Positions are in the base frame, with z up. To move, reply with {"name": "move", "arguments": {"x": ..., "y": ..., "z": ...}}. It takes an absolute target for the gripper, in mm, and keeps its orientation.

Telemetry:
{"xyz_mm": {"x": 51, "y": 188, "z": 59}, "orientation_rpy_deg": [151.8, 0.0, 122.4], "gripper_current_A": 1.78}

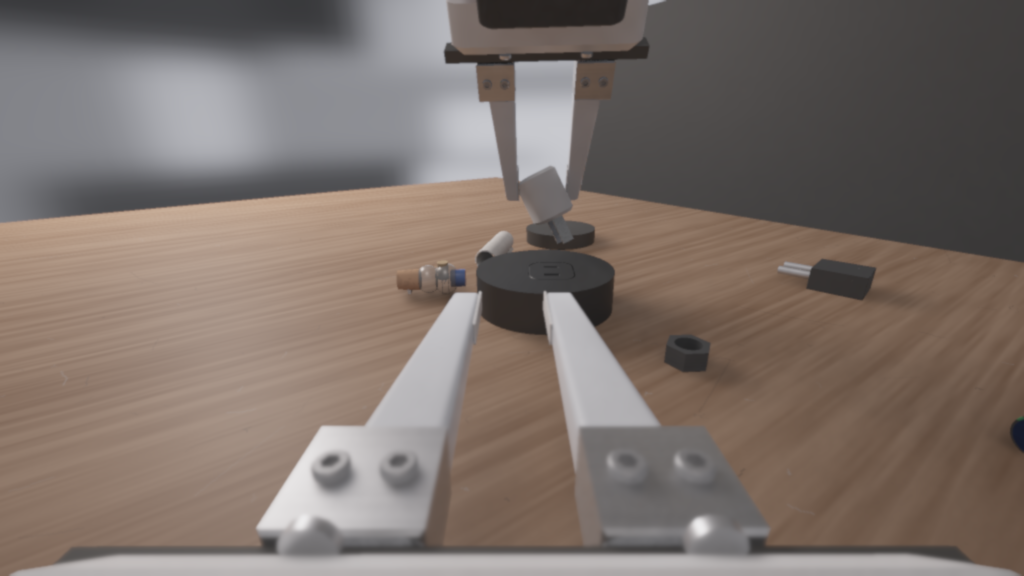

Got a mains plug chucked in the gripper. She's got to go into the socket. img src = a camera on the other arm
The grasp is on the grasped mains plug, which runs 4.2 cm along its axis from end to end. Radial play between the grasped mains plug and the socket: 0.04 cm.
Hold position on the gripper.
{"name": "move", "arguments": {"x": 51, "y": 188, "z": 59}}
